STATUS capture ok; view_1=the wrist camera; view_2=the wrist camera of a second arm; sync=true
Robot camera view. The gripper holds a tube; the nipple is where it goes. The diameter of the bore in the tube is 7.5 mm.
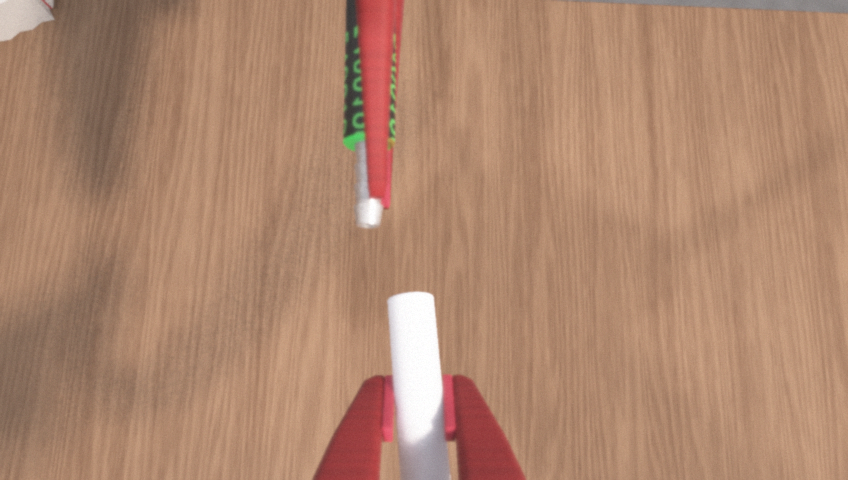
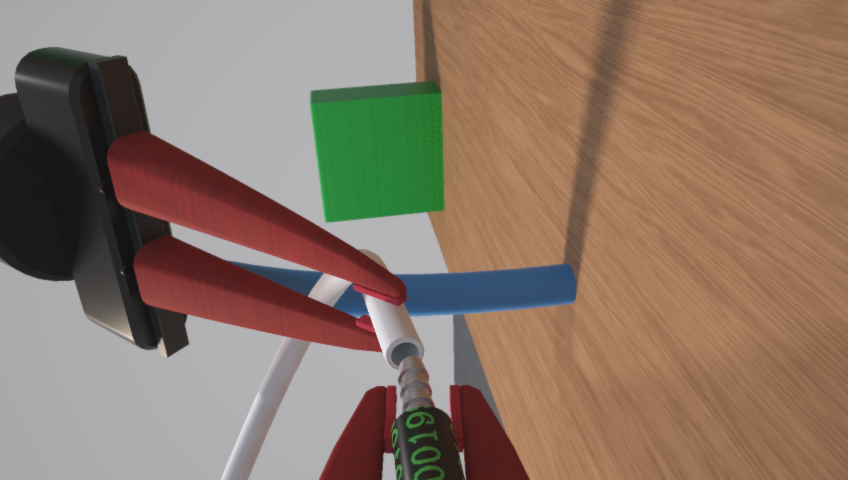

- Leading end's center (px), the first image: (410, 297)
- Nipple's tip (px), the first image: (368, 225)
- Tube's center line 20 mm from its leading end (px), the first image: (417, 386)
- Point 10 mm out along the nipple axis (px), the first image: (367, 268)
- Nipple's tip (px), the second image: (411, 365)
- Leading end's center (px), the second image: (405, 354)
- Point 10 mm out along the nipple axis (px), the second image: (407, 339)
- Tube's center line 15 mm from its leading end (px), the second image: (393, 326)
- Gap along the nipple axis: 16.9 mm
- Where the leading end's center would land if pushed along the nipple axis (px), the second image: (412, 398)
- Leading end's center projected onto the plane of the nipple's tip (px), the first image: (410, 225)
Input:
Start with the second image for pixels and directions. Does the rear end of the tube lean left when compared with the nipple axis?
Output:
Yes
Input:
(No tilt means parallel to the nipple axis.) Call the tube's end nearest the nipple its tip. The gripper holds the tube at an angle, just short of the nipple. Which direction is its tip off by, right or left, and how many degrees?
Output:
Right, 8 degrees
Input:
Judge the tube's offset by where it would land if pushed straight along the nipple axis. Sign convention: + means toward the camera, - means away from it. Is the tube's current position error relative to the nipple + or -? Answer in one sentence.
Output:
The error is -.
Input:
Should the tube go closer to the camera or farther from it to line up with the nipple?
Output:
Closer
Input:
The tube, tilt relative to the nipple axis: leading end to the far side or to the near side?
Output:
Near side
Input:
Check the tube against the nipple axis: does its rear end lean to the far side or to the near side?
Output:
Far side
